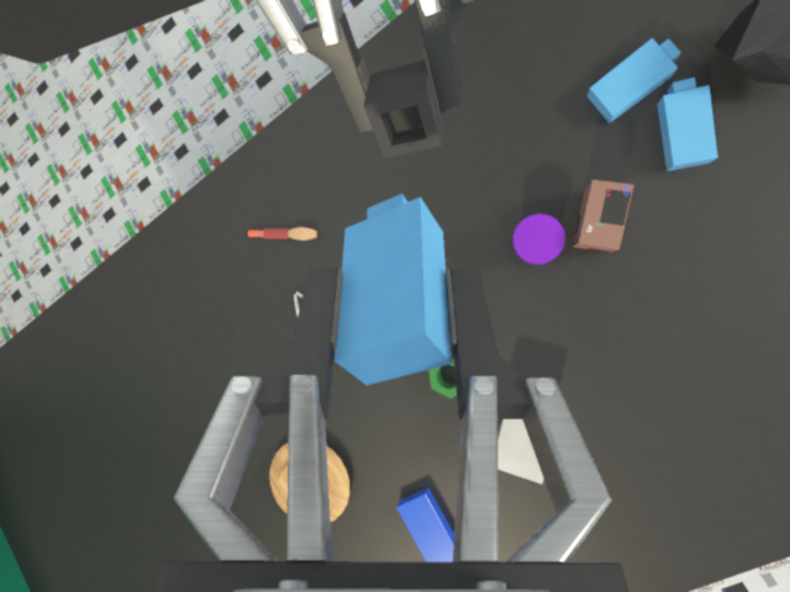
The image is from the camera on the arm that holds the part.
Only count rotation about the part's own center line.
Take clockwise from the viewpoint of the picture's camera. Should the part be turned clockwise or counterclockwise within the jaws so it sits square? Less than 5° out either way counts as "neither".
clockwise

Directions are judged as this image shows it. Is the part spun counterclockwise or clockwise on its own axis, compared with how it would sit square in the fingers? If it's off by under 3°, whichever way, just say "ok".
counterclockwise

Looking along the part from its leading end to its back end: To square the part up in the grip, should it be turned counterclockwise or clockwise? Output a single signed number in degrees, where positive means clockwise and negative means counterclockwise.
-29
